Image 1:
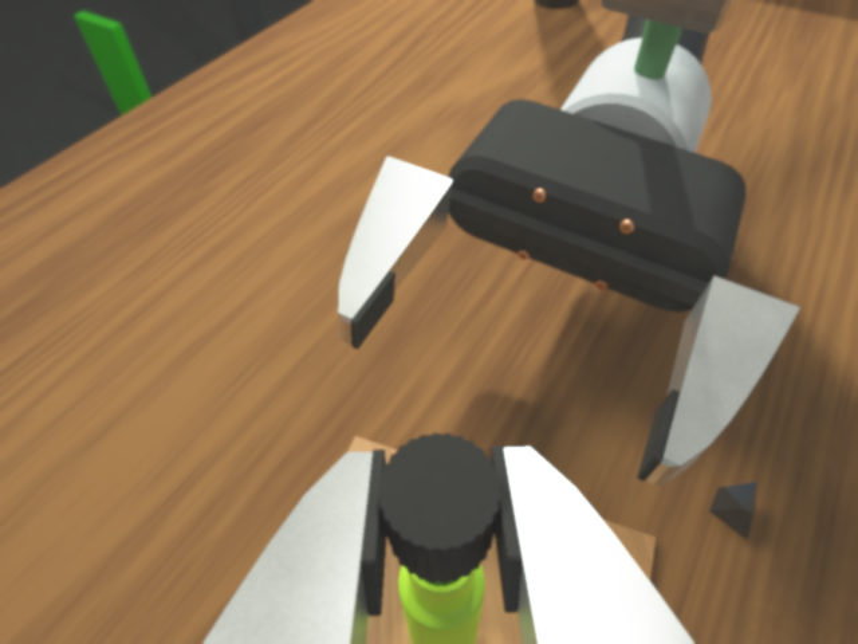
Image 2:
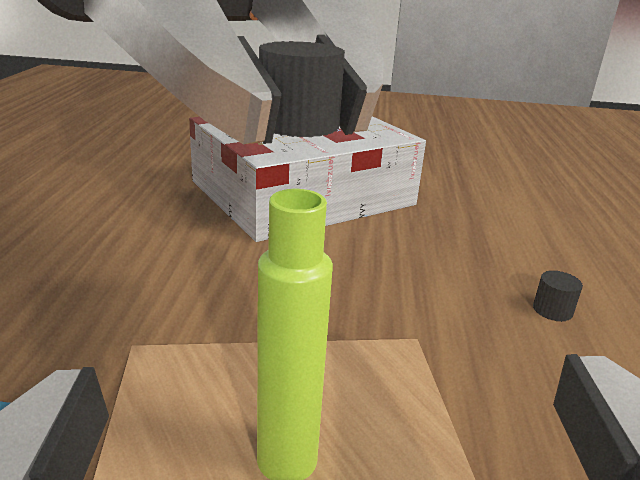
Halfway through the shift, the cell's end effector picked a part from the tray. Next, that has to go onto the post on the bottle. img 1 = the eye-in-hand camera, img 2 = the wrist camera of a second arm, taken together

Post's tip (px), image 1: (440, 555)
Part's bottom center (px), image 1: (440, 527)
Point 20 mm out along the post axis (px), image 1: (439, 524)
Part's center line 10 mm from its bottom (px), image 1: (440, 508)
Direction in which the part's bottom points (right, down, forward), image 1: [0.03, 0.63, 0.78]
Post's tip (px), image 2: (298, 199)
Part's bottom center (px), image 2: (299, 124)
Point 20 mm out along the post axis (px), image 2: (301, 130)
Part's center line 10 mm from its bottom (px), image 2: (300, 86)
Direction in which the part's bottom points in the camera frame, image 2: [-0.06, 0.88, 0.47]
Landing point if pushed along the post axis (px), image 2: (296, 198)
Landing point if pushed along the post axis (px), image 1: (441, 560)

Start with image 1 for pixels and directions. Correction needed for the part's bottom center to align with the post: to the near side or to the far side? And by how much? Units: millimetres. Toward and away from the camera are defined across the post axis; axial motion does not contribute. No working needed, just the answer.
1.1 mm to the far side

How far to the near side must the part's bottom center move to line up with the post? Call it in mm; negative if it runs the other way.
-1.1

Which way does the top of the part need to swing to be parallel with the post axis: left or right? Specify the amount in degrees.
0 degrees
